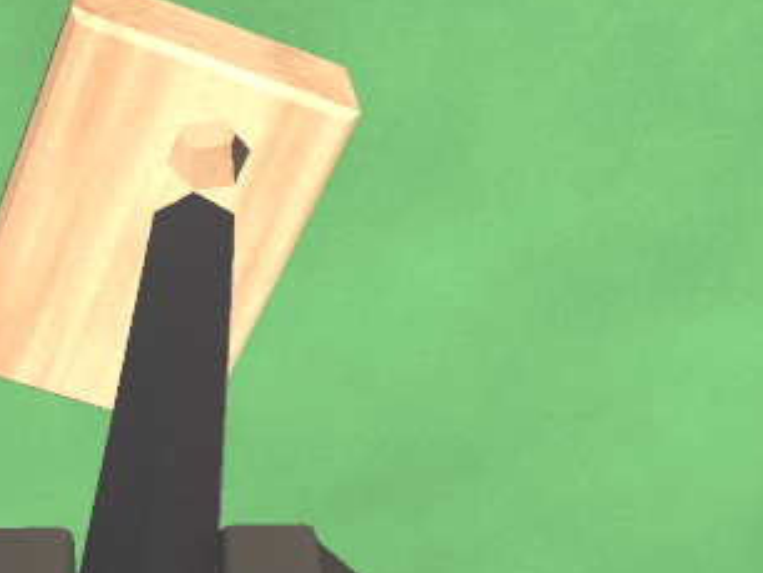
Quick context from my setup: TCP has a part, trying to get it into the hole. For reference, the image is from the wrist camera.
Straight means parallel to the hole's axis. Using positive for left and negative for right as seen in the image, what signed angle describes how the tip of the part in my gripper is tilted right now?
-3°

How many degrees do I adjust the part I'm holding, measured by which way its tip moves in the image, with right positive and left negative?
-3°

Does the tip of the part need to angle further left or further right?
Further left

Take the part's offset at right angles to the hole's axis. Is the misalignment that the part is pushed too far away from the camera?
No

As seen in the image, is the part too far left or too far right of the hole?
Too far left

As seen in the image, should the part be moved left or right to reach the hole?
Right

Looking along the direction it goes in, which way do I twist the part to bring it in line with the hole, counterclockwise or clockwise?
Twist it 22° clockwise.

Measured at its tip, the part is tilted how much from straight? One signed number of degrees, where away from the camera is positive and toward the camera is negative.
+5°

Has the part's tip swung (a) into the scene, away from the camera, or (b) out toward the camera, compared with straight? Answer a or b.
a

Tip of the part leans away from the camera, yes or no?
Yes
